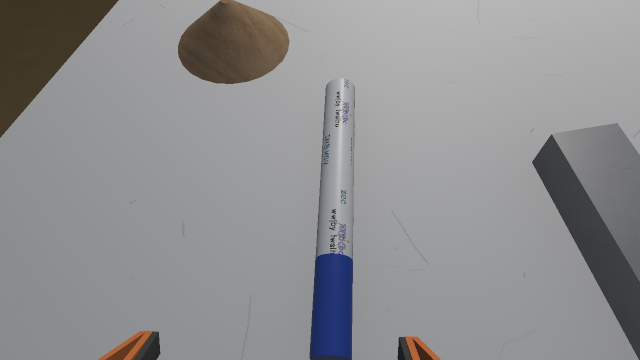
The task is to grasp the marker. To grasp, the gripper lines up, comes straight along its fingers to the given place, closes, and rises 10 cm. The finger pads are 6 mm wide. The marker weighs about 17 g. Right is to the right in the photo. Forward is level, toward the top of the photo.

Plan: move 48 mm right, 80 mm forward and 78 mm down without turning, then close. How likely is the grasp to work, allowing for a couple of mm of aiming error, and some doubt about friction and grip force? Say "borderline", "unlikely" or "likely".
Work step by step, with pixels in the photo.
Open fingertips: (342, 203) and (459, 205)
Their height above the table: 4 mm
Way in: a finger hits the marker at (335, 222).
Answer: unlikely

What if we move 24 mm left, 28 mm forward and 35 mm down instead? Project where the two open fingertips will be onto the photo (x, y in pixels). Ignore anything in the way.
(135, 278) and (302, 281)

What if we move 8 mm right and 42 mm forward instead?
(214, 187) and (411, 191)

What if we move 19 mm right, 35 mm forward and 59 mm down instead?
(272, 283) and (416, 286)

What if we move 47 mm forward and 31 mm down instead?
(212, 220) and (372, 223)

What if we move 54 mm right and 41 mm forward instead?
(380, 189) and (578, 193)
